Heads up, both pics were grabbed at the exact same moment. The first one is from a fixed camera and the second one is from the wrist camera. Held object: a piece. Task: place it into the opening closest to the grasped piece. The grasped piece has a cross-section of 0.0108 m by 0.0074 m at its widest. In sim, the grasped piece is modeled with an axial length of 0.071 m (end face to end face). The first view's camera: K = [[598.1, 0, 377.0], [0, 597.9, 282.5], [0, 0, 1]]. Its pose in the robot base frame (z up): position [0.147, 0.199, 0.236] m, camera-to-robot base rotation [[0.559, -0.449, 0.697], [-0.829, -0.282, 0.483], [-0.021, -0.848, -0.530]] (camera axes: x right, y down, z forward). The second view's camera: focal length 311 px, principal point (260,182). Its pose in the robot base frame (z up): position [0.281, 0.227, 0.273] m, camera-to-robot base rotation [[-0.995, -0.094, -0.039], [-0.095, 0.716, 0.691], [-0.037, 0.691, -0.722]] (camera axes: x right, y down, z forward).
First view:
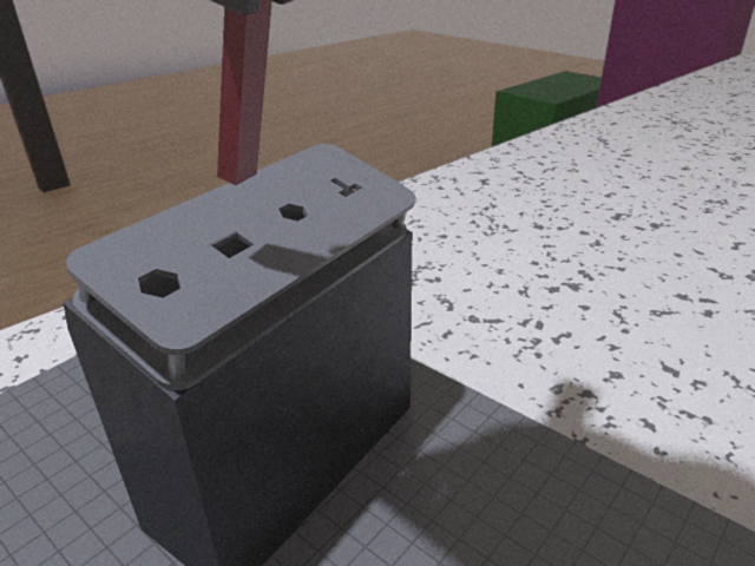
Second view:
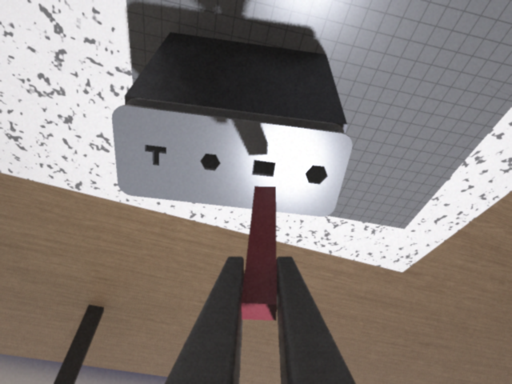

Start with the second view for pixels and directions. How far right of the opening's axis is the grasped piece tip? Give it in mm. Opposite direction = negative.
0
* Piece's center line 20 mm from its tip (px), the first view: (241,117)
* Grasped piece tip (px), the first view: (237,175)
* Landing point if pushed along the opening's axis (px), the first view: (232,244)
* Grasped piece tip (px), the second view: (265,192)
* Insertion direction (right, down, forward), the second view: [0.00, -0.46, 0.89]
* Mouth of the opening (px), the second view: (263,168)
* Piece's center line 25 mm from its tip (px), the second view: (263,222)
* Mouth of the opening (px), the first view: (233,244)
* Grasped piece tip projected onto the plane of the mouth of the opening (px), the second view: (264,168)
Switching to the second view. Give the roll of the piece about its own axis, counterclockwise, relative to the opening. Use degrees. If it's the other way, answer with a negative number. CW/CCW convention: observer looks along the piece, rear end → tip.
7
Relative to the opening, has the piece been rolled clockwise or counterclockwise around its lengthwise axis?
Counterclockwise
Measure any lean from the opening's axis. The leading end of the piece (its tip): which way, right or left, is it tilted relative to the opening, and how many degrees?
Right, 2°
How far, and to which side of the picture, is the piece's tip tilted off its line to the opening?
2° to the right
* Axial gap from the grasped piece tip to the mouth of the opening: 29 mm
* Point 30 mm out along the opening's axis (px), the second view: (264,193)
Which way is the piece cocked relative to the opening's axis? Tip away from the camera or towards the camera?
Towards
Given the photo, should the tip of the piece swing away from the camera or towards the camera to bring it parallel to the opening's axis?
Away
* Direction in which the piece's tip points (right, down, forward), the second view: [0.04, -0.49, 0.87]
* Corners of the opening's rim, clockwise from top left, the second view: (254,160), (275,162), (273,176), (252,174)
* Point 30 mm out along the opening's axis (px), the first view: (238,172)
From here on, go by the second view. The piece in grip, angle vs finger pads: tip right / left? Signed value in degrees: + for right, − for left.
2
